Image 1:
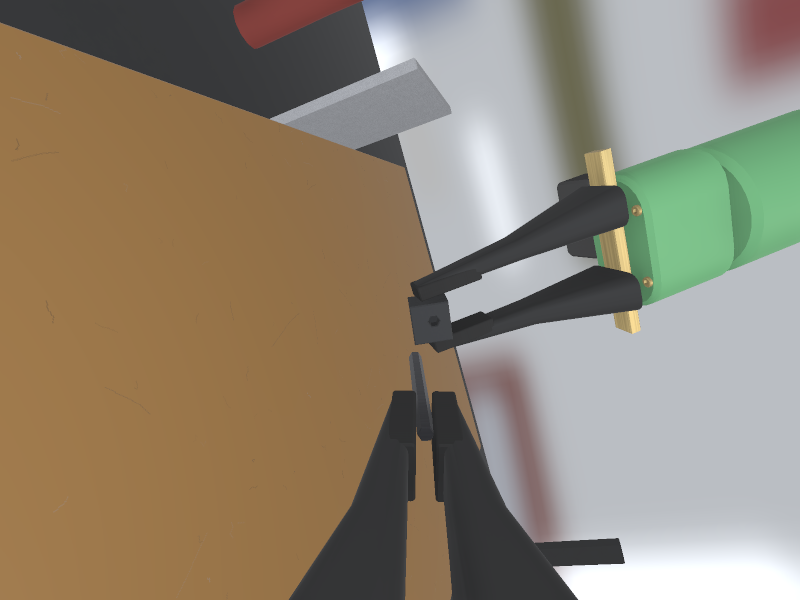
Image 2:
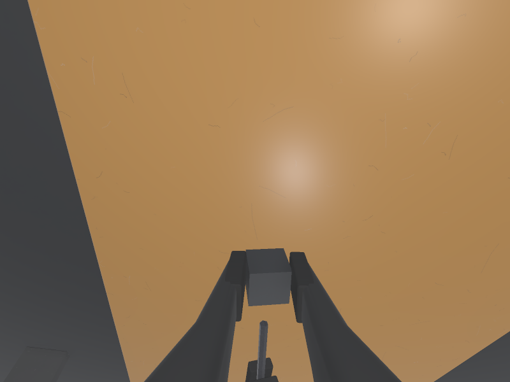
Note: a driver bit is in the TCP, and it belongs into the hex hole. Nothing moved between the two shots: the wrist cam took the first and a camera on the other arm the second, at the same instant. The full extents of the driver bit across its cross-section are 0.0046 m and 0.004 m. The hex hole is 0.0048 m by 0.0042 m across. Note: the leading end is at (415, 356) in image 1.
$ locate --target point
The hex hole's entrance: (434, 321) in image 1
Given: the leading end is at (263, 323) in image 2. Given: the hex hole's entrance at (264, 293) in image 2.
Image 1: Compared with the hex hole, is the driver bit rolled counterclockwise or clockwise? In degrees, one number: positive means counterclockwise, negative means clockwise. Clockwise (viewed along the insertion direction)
-7
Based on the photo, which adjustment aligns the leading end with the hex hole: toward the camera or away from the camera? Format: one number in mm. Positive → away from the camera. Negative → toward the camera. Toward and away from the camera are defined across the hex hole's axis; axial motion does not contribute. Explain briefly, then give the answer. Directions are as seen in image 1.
Image 1: leading end at (415, 356), hex hole at (434, 321)
Image 2: leading end at (263, 323), hex hole at (264, 293)
Let g be the gap along the axis, d the offset away from image 1's camera, and s the offset to the right in image 1
s ≈ -10.3 mm
In image 1 it looks 10.2 mm out along the axis: 0.32 g + 0.95 d + 0.08 s = 10.2
In image 2 it looks 14.3 mm out along the axis: 0.74 g - 0.08 d + 0.67 s = 14.3
Solving: g = 28.9 mm, d = 1.9 mm
Final answer: -1.9
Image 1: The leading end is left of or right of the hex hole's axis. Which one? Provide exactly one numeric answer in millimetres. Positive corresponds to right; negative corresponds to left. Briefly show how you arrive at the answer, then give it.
Leading end at (415, 356), hex hole at (434, 321)
Gap along the axis ≈ 28.9 mm
Pushed straight in, it lands at (411, 331)
Its miss has a component of 24.1 px left
Scale that way ≈ 2.34 px/mm
Offset = 24.1 / 2.34 = 10.3 mm
Final answer: -10.3
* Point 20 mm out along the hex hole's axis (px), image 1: (438, 337)
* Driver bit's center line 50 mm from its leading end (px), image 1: (425, 430)
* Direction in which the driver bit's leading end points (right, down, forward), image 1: [-0.02, -0.26, 0.97]
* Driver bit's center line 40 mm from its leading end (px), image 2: (260, 375)
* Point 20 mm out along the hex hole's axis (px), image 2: (262, 327)
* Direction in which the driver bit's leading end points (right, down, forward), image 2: [0.03, -0.92, -0.38]
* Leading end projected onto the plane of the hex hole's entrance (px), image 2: (266, 278)
